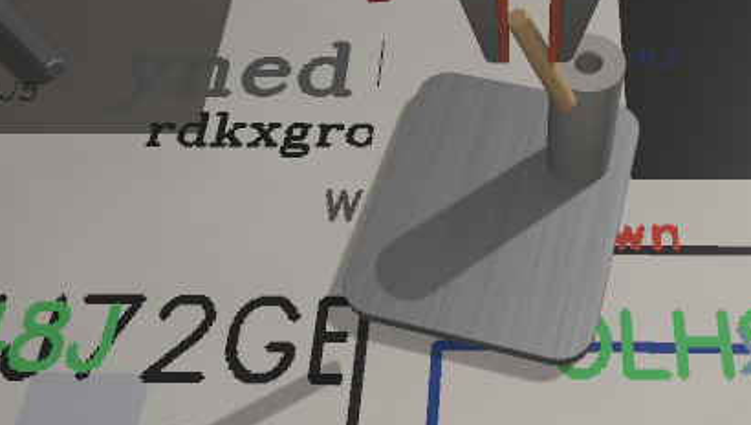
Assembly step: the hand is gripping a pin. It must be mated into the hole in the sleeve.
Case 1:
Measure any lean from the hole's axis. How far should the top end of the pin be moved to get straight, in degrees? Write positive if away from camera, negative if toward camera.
+2.9°

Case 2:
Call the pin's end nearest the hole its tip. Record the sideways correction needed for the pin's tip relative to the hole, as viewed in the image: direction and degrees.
Left, 21.1°

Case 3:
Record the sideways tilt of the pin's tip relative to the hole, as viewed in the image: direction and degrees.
Right, 21.1°

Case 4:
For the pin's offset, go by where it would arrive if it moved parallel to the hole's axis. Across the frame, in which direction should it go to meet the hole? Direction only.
right

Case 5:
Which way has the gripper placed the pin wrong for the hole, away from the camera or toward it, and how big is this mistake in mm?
Toward the camera, 17.1 mm.

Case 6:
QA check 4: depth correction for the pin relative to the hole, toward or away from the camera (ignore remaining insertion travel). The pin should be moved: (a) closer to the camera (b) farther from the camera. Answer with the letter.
b
